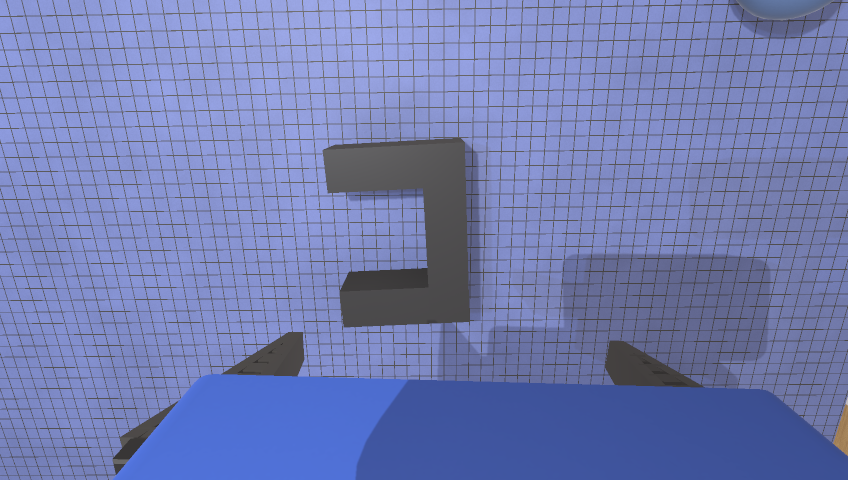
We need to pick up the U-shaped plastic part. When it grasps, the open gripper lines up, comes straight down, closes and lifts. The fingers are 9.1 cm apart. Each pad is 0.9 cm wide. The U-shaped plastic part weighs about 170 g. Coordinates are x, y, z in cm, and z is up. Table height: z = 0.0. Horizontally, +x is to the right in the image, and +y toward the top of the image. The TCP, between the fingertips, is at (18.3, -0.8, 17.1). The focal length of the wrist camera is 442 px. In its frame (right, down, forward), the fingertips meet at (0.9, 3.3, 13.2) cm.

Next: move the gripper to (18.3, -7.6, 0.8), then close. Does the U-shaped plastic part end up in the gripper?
No

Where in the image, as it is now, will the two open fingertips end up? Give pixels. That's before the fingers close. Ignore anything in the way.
(374, 310) and (504, 314)

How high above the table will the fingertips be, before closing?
0.8 cm

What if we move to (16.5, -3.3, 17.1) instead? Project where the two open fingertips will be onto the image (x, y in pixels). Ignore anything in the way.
(253, 415) and (541, 423)

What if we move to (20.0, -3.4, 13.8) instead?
(375, 361) and (609, 367)
